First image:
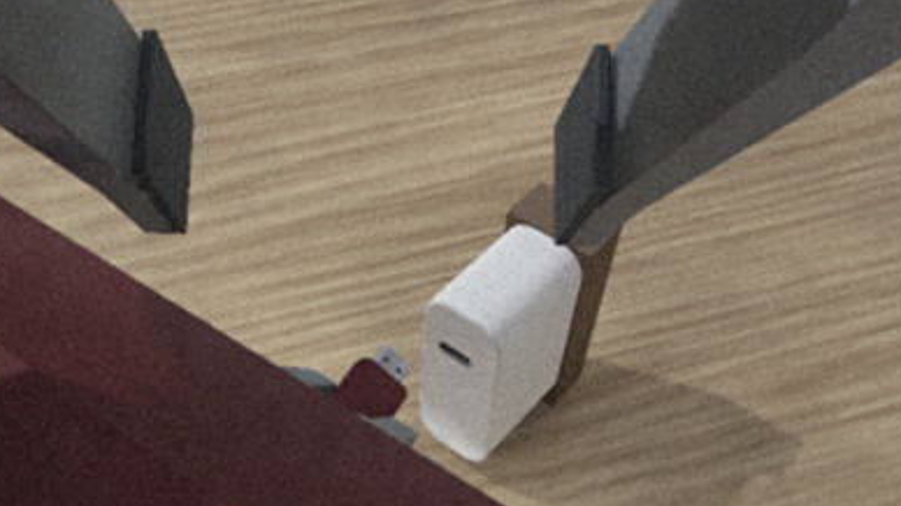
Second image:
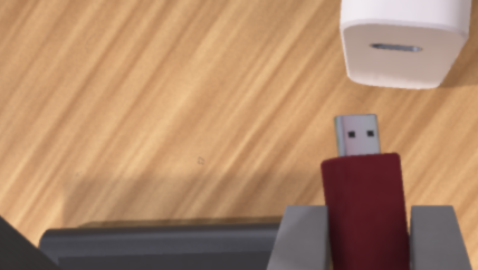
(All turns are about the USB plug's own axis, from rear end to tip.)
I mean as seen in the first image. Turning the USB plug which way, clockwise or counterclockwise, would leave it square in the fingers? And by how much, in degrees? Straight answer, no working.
30 degrees counterclockwise

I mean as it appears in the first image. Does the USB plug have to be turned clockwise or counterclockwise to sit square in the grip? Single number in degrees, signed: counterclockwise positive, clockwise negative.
30

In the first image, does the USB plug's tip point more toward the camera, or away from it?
away
